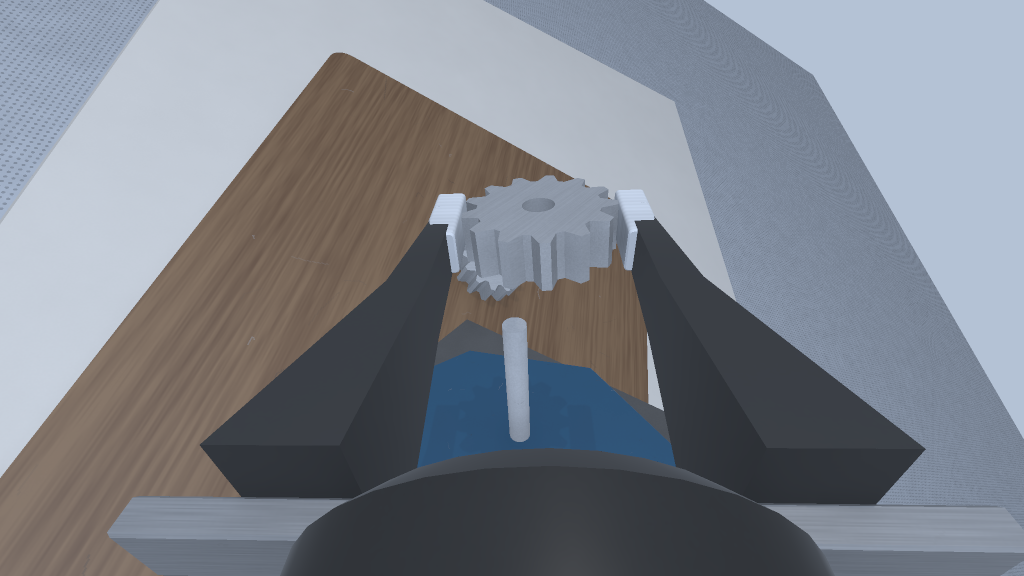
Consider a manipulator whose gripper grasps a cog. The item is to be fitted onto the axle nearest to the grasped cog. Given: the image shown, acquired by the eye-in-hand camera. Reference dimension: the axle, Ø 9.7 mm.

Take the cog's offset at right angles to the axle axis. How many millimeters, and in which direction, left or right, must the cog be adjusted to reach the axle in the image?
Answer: 10.4 mm, left
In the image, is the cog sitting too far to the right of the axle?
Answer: Yes
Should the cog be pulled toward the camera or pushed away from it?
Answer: pushed
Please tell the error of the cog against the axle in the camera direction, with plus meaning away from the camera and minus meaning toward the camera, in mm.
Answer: -2.8 mm
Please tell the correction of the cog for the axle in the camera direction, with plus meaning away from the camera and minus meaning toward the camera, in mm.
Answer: +2.8 mm
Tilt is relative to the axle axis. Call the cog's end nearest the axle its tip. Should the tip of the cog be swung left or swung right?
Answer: It should be swung left.
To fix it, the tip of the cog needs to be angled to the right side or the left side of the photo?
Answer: It needs to be angled to the left side.
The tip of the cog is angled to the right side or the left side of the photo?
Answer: It is angled to the right side.
